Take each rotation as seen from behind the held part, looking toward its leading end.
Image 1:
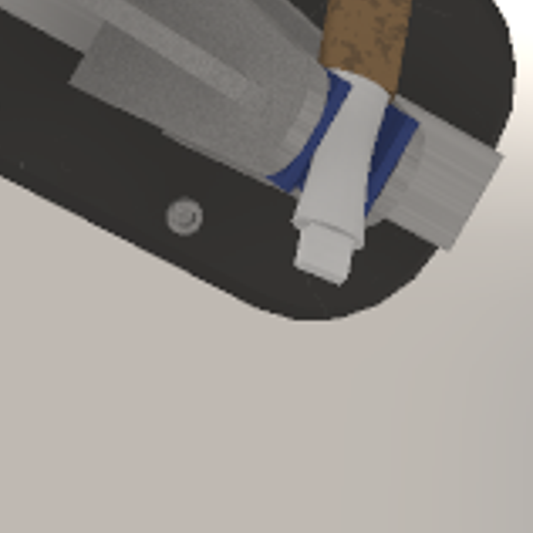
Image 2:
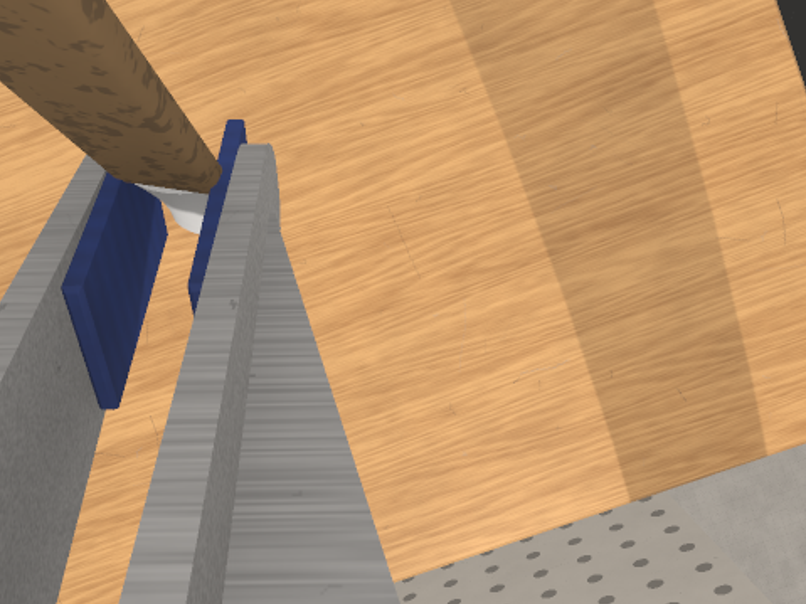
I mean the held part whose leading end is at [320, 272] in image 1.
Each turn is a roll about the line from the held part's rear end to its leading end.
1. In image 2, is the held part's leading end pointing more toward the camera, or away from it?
away
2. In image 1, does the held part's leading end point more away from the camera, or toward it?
toward
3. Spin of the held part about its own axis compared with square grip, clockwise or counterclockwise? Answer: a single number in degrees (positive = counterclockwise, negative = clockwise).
-10
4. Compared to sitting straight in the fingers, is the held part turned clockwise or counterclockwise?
clockwise
